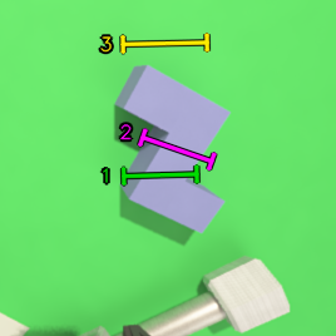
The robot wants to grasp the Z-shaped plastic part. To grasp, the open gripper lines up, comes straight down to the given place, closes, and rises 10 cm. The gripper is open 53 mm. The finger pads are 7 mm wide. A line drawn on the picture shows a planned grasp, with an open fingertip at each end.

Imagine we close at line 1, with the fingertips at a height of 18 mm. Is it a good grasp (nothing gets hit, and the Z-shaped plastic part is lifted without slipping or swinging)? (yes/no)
yes
